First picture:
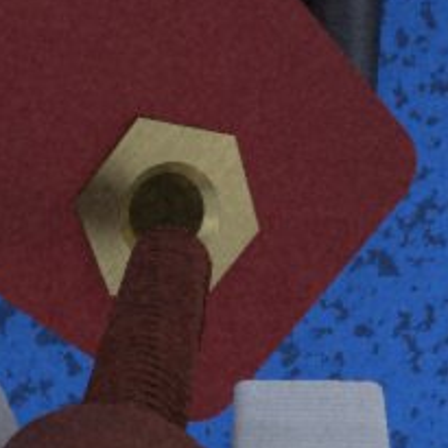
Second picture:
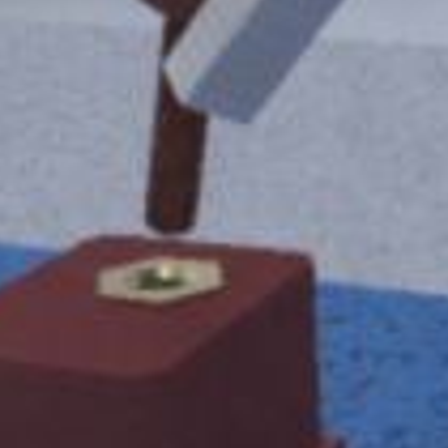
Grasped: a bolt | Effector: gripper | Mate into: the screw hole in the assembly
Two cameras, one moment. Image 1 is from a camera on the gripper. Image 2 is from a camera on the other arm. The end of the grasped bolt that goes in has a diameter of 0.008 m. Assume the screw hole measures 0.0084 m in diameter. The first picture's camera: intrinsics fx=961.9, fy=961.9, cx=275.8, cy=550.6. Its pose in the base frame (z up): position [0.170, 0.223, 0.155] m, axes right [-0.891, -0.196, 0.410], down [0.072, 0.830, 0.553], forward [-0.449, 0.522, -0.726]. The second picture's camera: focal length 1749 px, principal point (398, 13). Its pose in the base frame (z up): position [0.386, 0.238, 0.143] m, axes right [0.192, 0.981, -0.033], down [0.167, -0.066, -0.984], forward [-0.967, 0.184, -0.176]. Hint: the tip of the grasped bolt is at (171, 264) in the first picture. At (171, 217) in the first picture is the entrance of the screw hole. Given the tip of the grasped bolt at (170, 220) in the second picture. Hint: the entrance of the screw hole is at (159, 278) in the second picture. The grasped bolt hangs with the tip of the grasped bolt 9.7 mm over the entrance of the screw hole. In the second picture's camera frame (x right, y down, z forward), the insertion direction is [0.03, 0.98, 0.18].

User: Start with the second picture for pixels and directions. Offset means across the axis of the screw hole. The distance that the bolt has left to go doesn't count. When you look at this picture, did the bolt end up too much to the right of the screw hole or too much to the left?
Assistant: right

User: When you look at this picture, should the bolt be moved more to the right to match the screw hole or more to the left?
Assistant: left

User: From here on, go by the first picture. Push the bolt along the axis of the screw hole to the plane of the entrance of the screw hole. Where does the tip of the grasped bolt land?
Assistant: (140, 232)

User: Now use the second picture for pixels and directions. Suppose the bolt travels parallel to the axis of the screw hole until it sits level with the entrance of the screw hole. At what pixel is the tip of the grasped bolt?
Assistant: (173, 284)

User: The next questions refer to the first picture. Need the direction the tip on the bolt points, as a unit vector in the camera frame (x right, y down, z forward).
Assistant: [0.01, -0.62, 0.78]

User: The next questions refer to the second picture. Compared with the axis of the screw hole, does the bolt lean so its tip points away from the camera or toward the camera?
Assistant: away

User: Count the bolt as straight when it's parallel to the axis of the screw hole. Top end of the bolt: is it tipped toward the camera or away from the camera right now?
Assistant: toward

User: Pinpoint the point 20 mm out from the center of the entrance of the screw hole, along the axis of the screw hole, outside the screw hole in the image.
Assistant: (152, 149)

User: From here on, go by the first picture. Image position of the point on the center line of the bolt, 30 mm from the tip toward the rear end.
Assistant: (131, 426)

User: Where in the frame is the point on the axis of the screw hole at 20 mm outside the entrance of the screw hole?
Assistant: (245, 284)

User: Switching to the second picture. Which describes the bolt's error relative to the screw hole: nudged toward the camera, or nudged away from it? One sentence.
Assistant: It's nudged toward the camera.

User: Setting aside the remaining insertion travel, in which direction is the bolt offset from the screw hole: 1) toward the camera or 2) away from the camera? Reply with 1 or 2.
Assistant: 1

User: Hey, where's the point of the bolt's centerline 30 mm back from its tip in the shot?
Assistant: (188, 53)

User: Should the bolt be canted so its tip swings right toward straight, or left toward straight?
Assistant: Right

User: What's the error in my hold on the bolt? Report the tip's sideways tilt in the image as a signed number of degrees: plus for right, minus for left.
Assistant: -7°

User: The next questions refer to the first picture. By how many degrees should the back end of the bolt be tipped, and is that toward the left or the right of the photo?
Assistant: 25°, toward the right.

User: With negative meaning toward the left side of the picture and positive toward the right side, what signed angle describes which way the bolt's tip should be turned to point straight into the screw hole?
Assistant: -25°
